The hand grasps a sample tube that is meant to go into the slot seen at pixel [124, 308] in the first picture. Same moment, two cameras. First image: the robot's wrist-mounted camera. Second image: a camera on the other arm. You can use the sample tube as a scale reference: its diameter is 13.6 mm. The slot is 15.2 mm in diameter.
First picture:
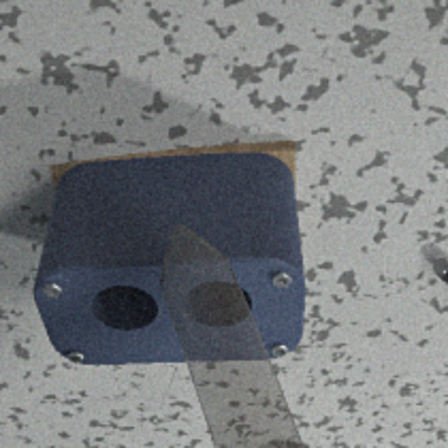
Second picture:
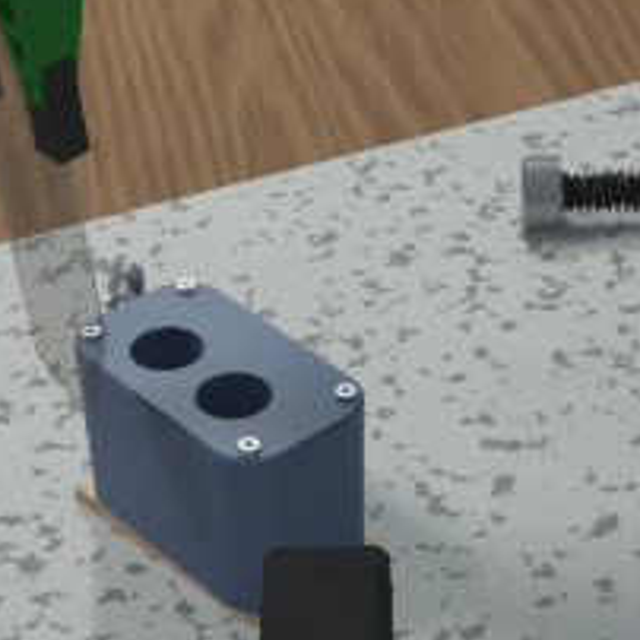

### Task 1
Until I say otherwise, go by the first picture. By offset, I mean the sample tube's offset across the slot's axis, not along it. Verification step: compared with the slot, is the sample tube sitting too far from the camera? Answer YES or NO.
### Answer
NO

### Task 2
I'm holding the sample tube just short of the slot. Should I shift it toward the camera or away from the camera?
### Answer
I should shift it away from the camera.

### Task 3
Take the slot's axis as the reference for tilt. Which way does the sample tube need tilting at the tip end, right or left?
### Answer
Right

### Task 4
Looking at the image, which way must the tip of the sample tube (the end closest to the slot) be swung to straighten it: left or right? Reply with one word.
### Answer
right

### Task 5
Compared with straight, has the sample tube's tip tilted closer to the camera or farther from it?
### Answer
Closer to the camera.

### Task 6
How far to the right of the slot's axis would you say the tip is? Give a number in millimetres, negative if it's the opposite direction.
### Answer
+9.7

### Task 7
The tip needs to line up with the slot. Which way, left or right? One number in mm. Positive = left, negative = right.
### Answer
+9.7
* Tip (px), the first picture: (178, 231)
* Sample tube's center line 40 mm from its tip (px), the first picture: (241, 398)
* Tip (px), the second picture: (84, 404)
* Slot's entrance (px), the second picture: (233, 395)
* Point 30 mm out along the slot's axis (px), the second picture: (224, 260)
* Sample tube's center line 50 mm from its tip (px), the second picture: (26, 139)
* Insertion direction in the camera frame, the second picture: [0.04, 0.69, 0.72]
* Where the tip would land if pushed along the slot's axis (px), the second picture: (85, 414)
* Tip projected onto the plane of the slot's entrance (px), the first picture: (178, 223)

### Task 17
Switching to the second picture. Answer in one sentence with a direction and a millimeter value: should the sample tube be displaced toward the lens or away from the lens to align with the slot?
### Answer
It should be displaced 1.6 mm away from the lens.

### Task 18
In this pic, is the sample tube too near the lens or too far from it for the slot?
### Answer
Too near
